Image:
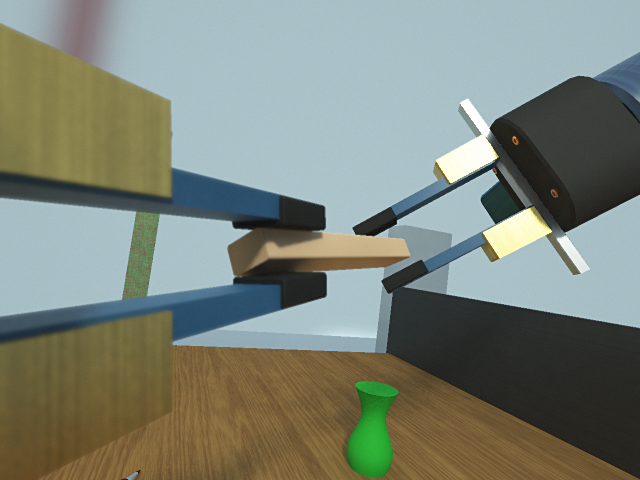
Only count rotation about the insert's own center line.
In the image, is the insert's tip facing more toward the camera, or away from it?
Away
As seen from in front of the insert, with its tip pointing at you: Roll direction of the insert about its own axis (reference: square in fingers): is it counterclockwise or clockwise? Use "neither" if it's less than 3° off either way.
Clockwise
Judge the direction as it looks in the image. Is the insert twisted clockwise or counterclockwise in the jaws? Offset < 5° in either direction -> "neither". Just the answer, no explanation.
Counterclockwise
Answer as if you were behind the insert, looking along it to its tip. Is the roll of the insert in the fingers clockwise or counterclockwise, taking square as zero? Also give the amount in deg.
Counterclockwise, 21.3°
